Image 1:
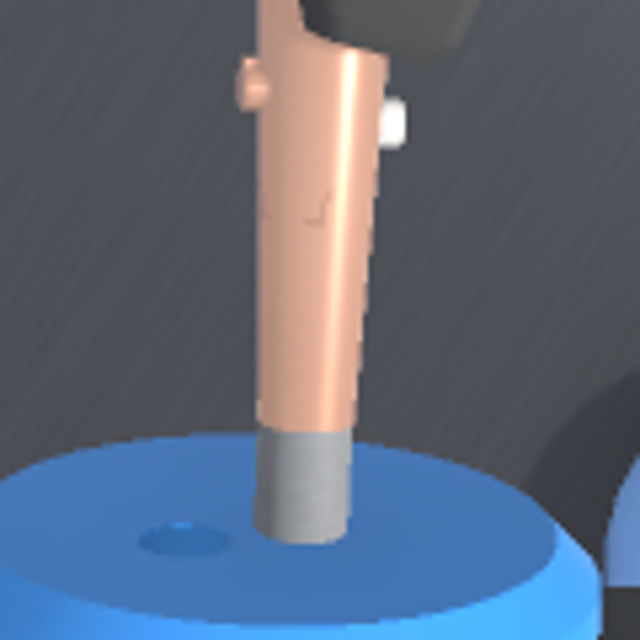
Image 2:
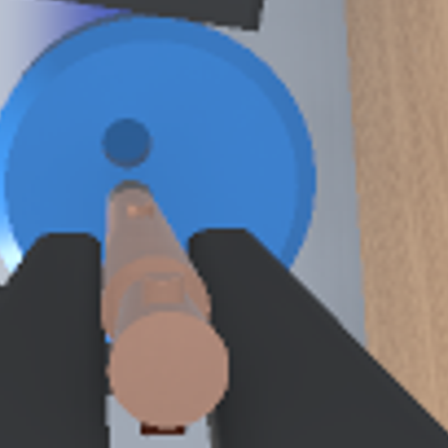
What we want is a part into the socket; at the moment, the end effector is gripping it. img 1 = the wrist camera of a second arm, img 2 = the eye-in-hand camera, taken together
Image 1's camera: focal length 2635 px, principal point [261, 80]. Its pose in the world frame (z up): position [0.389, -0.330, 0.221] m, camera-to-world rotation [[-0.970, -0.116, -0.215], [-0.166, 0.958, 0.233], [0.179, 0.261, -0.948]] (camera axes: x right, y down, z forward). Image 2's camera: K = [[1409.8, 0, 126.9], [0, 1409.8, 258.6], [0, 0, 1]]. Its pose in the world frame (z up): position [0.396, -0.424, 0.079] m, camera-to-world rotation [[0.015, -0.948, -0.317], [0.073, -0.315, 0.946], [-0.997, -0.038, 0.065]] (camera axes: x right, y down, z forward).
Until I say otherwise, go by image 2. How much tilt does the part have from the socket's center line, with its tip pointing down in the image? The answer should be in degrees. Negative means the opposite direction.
-1
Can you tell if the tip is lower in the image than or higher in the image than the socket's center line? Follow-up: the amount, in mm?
7 mm lower
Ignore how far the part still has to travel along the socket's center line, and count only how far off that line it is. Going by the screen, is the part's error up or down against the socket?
The error is down on the screen.
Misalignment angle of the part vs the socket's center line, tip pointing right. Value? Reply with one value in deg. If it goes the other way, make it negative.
-1
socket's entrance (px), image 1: [184, 540]
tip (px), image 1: [300, 529]
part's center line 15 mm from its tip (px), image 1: [312, 265]
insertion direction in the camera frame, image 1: [-0.03, 0.99, 0.16]
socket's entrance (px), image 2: [126, 143]
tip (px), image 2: [130, 202]
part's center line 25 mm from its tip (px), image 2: [141, 249]
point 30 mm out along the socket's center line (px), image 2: [136, 184]
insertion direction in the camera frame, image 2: [-0.03, -0.20, 0.98]
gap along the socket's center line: 0 mm
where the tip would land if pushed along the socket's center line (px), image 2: [130, 202]
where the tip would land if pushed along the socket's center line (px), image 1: [300, 532]
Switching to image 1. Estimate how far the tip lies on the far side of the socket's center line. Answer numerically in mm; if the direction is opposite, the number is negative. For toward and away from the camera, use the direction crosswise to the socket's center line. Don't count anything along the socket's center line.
2
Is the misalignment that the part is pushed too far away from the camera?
Yes
